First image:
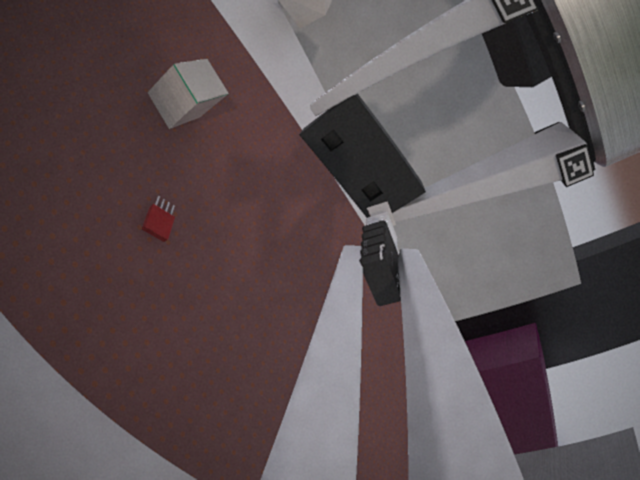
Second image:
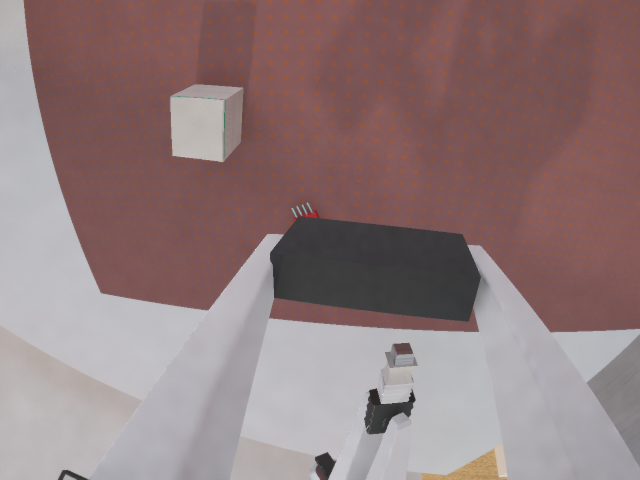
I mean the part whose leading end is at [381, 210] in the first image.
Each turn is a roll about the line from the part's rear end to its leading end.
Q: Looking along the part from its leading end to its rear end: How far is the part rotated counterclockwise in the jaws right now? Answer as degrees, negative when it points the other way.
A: -24
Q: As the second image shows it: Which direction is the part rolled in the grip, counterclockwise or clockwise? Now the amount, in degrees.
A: clockwise, 24 deg
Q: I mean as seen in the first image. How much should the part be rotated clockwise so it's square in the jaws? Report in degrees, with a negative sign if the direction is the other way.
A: 24
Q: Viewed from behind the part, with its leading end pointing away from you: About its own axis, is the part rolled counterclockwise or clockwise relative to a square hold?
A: counterclockwise
